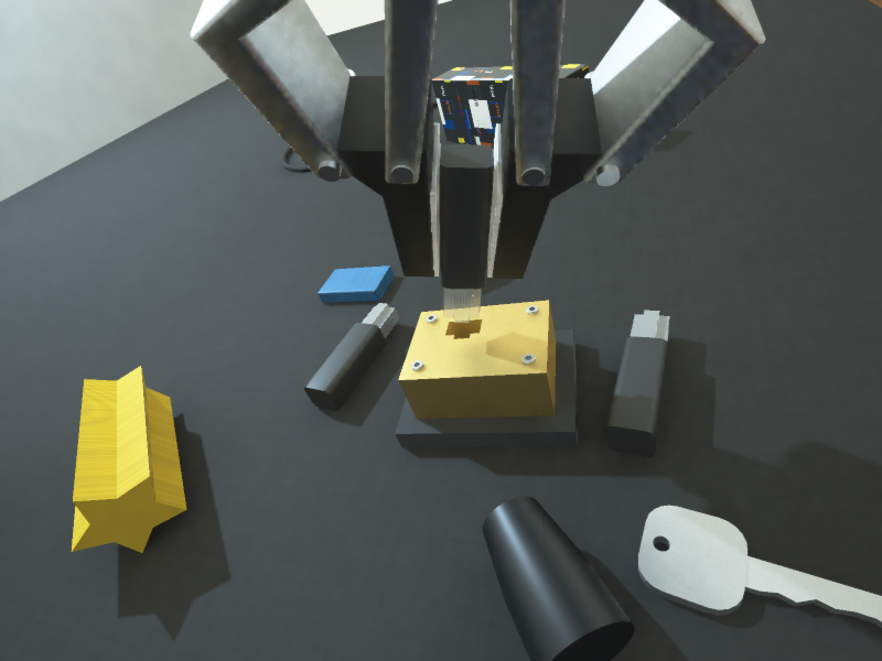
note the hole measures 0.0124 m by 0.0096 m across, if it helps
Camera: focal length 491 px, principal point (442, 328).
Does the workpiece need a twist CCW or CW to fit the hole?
It needs an 8° twist CW.

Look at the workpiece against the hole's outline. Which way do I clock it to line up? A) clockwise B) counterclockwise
A

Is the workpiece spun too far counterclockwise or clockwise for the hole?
Counterclockwise

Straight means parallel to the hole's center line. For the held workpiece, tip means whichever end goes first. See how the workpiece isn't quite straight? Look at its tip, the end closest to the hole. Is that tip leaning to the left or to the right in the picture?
Left

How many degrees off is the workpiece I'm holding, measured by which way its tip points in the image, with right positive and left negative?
-13°

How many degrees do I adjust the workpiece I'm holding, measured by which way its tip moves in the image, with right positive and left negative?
13°

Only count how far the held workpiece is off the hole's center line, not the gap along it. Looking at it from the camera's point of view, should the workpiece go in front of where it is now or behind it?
behind

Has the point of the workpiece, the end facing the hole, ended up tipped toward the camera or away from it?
Away from it

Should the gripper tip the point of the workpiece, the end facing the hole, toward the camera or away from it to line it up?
Toward the camera

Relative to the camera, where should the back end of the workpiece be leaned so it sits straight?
Away from the camera

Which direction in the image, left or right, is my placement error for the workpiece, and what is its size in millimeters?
Right, 1 mm
